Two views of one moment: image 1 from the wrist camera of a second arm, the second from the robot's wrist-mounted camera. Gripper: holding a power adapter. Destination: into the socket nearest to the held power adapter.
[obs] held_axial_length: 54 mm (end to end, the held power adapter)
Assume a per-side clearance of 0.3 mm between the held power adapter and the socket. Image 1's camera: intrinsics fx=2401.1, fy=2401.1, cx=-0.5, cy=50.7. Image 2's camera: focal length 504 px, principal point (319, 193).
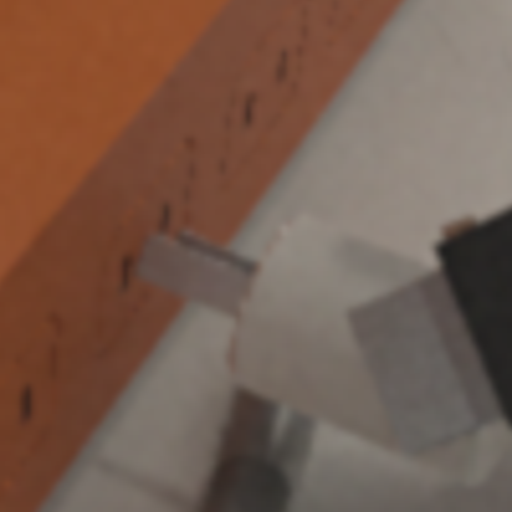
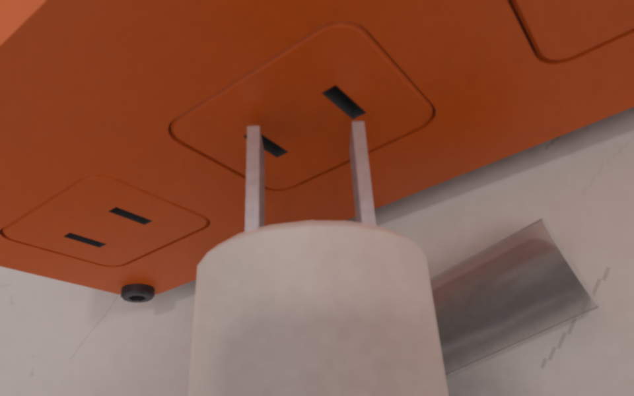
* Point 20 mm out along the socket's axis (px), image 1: (273, 297)
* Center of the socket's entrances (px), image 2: (303, 124)
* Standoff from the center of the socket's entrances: 1.8 mm
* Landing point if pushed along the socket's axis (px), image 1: (145, 247)
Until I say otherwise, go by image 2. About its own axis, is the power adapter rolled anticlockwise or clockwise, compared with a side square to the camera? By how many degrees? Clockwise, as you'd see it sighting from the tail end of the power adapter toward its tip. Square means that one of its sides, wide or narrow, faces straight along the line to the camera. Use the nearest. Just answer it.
0°
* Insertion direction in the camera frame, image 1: [-0.87, -0.32, 0.36]
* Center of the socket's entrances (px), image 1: (145, 246)
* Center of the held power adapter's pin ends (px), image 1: (157, 251)
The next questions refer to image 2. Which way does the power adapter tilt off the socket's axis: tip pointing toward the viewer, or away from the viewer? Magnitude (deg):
Toward, 1°
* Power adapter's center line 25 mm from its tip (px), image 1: (315, 318)
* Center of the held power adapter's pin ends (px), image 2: (306, 136)
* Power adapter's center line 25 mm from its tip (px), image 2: (315, 335)
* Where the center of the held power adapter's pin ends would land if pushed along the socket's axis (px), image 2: (305, 125)
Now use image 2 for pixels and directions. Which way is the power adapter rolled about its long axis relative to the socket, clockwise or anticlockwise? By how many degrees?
Clockwise, 36°
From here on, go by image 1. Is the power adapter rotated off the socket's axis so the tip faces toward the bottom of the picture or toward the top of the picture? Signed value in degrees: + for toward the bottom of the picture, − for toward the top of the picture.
-1
